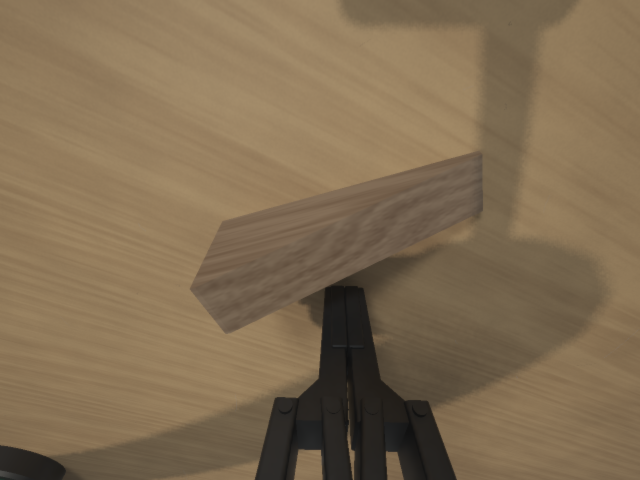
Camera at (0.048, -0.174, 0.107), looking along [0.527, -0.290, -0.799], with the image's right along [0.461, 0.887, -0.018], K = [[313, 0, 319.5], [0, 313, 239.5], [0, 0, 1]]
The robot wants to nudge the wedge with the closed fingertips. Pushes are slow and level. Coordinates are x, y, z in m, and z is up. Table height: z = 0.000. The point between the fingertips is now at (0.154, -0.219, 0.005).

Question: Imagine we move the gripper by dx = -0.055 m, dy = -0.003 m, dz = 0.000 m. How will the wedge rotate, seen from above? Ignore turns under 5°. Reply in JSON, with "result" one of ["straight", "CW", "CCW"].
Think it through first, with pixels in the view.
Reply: The push goes from (343, 304) to (275, 220).
In the view, it goes mostly up.
The center of mass is at (312, 242). Projected to the push's height, it's at (313, 230).
The push's line passes left of the center of mass.
Pushing up, left of the center of mass, turns it clockwise.
Answer: {"result": "CW"}

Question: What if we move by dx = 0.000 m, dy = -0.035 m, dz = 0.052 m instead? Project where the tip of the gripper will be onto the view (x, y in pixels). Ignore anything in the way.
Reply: (263, 436)

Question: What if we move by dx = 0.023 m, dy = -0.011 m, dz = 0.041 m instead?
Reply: (346, 419)
